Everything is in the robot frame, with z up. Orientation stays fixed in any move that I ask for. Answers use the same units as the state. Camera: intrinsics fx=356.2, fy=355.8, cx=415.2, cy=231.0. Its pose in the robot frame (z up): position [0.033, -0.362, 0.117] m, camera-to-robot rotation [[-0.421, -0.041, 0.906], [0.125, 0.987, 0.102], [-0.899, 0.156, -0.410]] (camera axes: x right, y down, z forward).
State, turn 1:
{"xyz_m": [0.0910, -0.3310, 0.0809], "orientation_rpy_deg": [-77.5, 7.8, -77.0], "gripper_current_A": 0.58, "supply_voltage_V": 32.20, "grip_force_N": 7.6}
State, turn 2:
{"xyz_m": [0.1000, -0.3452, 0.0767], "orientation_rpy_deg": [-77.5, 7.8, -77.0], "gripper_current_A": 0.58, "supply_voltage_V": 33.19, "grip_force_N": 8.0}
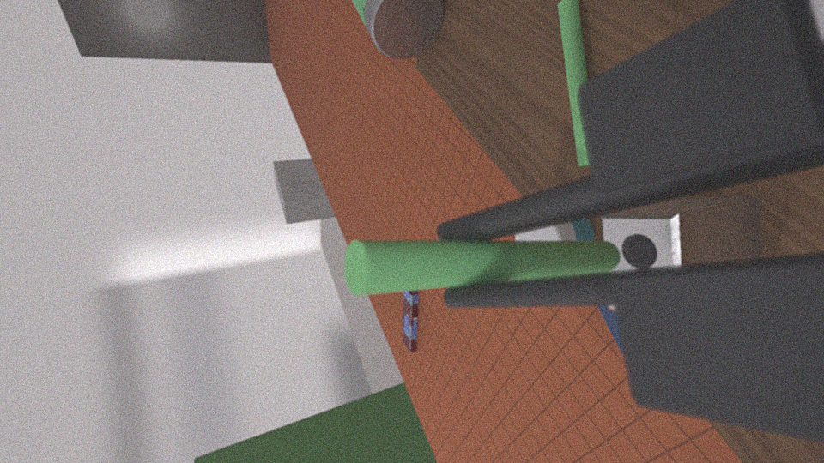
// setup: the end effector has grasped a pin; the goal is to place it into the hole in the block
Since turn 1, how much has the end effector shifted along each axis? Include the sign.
[0.0090, -0.0142, -0.0042]

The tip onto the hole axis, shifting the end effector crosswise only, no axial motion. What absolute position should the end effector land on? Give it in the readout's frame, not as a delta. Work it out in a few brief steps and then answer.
Now at [0.1000, -0.3452, 0.0767]
Move by [0.0027, 0.0024, 0.0000]
x: 0.1000 + 0.0027 = 0.1027
y: -0.3452 + 0.0024 = -0.3428
z: 0.0767 + 0.0000 = 0.0767
Answer: [0.1027, -0.3428, 0.0767]

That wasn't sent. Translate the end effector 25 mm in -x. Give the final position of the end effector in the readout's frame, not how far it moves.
[0.0750, -0.3452, 0.0767]
